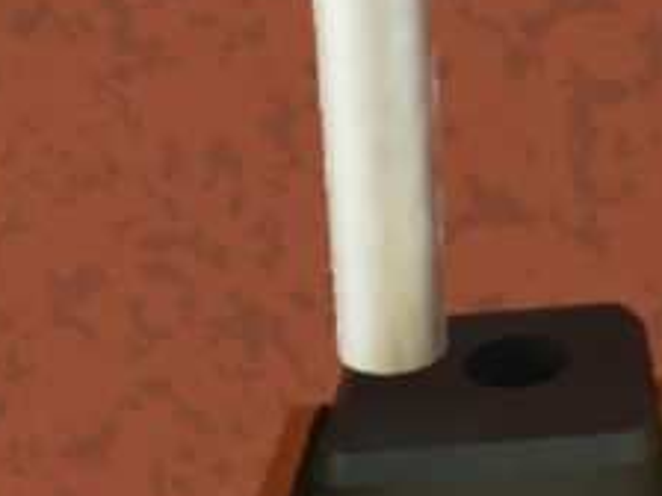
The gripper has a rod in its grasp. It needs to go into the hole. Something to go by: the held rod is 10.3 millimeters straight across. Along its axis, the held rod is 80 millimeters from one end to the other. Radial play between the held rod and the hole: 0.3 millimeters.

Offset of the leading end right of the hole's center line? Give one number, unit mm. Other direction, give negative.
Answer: -11.8
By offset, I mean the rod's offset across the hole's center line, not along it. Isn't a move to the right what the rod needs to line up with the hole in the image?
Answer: Yes
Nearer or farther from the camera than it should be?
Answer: nearer
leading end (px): (393, 347)
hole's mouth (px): (517, 360)
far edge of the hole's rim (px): (512, 335)
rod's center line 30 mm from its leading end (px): (376, 40)
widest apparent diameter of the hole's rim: 109 px
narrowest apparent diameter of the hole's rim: 52 px
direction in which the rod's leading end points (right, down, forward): [0.00, 0.95, 0.31]
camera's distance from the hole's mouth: 12.0 cm
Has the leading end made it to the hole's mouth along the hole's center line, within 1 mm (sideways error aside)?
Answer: no
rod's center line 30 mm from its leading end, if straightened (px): (351, 41)
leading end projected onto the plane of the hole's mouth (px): (399, 390)
